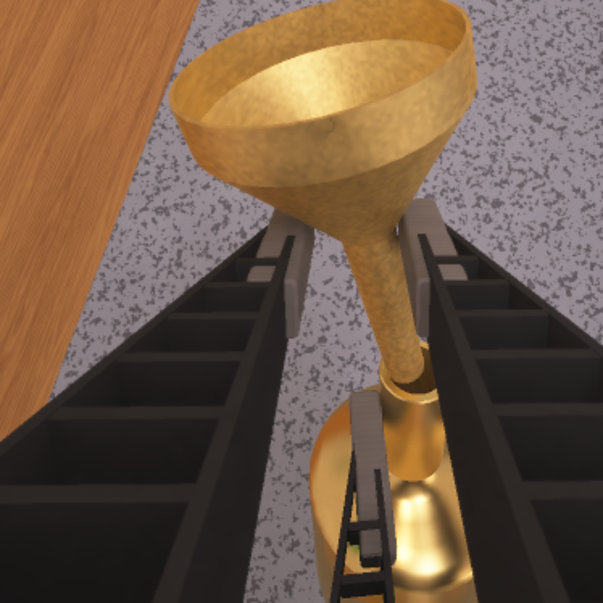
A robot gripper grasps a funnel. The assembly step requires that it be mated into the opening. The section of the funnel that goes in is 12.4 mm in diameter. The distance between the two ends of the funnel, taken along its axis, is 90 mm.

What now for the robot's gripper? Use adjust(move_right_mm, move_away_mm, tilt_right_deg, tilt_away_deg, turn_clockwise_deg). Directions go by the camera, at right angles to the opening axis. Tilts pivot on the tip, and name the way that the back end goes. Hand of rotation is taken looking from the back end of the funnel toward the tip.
adjust(2.7, 0.6, 12, 3, 0)

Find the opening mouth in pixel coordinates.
(415, 368)

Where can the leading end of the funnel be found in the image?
(405, 365)

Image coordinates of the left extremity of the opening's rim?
(387, 365)

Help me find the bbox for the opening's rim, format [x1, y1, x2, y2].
[387, 345, 443, 394]

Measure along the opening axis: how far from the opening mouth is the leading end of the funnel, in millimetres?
1.7 mm

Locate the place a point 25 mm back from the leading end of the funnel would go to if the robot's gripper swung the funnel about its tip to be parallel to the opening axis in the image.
(408, 295)

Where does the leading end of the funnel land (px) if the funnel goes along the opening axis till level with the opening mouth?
(404, 369)
